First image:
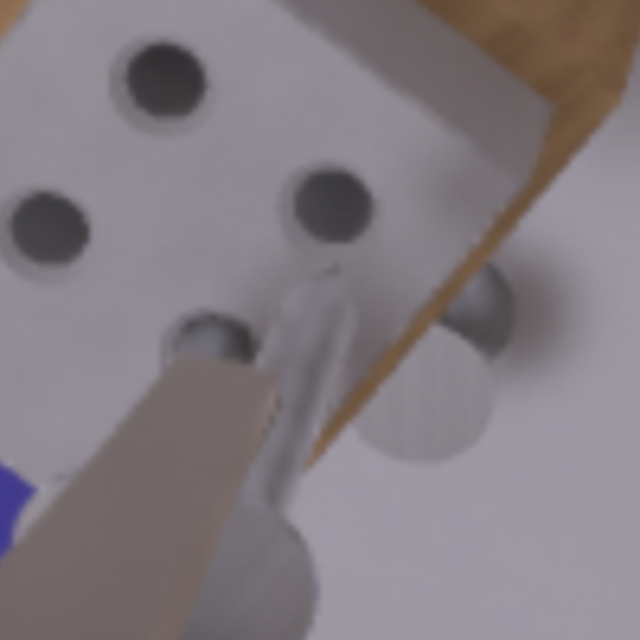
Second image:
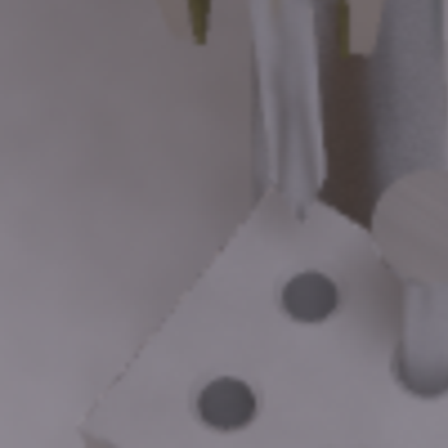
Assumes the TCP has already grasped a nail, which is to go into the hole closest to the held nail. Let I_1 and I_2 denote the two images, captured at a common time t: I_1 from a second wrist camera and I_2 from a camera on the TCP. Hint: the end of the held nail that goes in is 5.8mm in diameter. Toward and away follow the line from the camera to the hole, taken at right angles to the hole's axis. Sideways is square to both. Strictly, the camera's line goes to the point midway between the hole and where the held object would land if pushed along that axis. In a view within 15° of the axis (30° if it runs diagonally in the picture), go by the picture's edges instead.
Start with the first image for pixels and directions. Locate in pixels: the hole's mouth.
(330, 212)
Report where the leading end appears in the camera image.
(336, 270)
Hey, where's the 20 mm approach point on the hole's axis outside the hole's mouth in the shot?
(272, 324)
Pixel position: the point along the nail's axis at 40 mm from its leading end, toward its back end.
(229, 540)
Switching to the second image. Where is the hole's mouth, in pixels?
(310, 291)
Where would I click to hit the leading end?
(302, 218)
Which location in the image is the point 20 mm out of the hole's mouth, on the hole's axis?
(303, 197)
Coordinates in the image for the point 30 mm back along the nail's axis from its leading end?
(284, 39)
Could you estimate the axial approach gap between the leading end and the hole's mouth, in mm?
11.2 mm
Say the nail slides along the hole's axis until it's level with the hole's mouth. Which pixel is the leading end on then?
(306, 270)
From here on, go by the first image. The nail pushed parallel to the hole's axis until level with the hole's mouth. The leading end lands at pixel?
(365, 210)
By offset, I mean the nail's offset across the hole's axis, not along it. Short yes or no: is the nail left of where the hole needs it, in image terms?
No
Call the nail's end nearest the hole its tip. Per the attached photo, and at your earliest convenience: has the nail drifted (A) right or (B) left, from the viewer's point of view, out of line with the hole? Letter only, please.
A
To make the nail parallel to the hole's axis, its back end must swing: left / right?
Left
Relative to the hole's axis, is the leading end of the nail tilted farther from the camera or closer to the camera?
Farther
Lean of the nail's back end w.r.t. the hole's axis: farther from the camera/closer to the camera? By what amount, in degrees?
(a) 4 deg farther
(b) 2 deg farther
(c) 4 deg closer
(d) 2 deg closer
d
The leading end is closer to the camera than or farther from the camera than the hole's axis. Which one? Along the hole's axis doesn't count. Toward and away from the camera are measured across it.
Closer
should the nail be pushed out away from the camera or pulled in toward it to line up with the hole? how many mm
pushed out away from the camera, 1.5 mm
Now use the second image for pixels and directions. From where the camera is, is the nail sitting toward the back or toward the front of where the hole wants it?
back
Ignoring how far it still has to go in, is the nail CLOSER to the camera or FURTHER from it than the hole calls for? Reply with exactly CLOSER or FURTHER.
FURTHER
